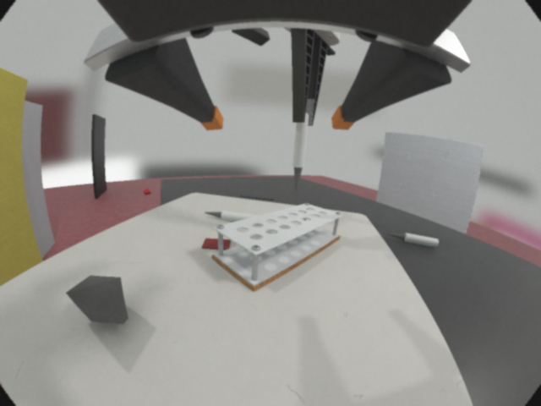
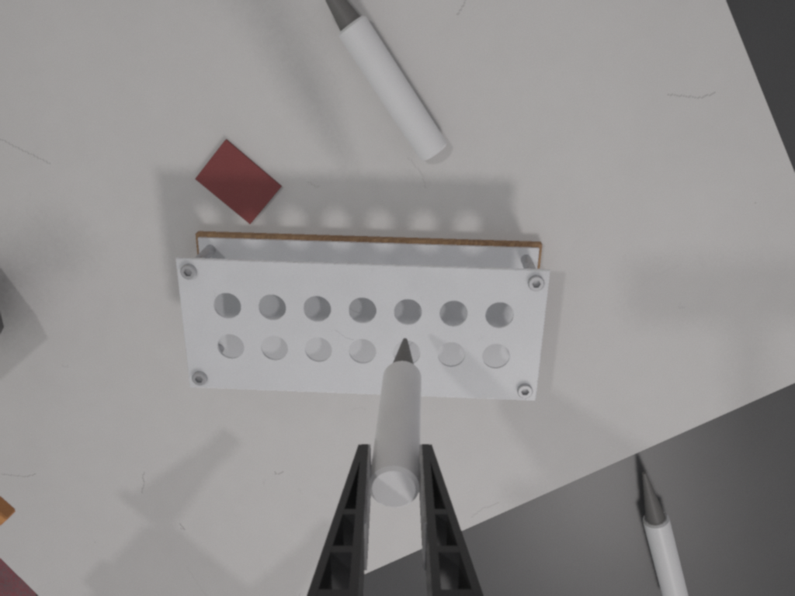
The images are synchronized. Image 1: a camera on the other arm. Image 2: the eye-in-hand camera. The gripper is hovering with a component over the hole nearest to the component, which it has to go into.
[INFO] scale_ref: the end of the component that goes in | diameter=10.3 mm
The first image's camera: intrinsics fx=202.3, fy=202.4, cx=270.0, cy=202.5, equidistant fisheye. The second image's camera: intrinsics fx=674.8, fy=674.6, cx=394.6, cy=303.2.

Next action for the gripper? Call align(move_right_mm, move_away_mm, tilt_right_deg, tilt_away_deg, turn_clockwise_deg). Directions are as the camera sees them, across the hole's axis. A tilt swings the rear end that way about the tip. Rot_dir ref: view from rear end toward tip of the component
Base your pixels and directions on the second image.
align(0.3, -0.4, 0, 0, 0)
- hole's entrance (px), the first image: [293, 214]
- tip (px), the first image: [295, 192]
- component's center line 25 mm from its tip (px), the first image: [297, 171]
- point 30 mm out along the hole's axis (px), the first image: [295, 190]
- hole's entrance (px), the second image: [407, 312]
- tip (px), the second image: [405, 340]
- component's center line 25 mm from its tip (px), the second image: [402, 369]
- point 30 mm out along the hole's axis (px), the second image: [405, 341]
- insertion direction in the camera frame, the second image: [0.05, -0.38, 0.93]
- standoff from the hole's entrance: 2.8 cm
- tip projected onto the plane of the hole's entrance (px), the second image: [407, 312]
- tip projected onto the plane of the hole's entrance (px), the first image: [293, 214]
